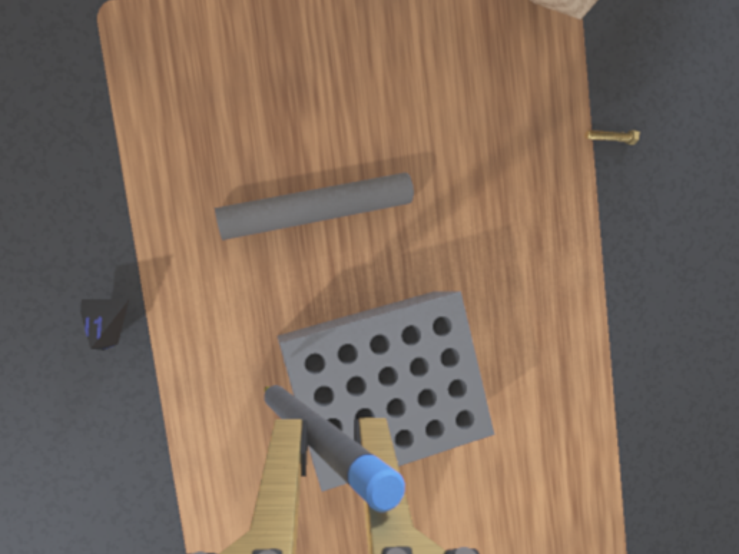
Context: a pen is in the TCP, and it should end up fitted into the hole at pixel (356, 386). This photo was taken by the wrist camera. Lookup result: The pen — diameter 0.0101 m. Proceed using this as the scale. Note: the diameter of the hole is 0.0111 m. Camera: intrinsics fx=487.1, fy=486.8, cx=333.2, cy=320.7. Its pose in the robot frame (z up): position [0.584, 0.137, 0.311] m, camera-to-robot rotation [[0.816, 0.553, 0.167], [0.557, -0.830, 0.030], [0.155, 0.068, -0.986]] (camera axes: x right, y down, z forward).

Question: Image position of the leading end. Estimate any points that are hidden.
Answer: (265, 387)
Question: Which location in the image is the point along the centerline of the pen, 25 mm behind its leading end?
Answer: (277, 398)
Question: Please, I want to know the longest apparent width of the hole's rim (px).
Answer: 21
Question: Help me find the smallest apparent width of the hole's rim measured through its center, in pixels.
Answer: 20
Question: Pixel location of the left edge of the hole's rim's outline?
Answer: (345, 386)
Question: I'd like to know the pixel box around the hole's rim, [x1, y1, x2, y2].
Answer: [346, 375, 366, 396]
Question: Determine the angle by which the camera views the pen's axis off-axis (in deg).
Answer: 17
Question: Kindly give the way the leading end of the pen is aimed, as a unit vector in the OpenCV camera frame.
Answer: [-0.35, -0.06, 0.93]
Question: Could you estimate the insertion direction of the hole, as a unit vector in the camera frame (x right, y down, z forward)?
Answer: [-0.16, -0.07, 0.99]
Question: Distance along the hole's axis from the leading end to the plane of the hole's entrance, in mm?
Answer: Hard to tell from this far: roughly 2 to 29 mm. A closer look would help.
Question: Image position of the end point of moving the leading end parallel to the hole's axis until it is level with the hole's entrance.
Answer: (264, 382)
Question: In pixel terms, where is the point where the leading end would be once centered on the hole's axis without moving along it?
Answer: (361, 391)
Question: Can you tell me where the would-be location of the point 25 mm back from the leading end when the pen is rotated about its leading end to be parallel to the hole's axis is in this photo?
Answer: (265, 399)
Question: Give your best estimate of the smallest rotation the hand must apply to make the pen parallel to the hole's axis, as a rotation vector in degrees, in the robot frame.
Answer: [7, -10, 0]
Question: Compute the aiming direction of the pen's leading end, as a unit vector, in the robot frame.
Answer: [-0.17, -0.12, -0.98]
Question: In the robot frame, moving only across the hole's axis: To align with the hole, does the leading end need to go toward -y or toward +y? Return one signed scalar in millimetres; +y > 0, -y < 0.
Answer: 24.0
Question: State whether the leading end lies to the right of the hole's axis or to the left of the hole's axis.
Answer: Left
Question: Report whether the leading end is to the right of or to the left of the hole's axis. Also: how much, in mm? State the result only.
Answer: 47.6 mm left
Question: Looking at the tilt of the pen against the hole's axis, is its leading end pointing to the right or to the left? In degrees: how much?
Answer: 12 degrees left
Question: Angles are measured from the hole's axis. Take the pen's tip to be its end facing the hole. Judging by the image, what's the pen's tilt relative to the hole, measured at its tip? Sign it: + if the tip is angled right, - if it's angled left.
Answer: -12°
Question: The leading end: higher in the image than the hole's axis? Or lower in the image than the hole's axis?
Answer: Higher
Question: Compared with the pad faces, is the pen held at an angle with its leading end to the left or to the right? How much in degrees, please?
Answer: 20 degrees left
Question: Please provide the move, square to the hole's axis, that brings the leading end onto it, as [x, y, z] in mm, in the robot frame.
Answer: [41.3, 24.0, 0.0]
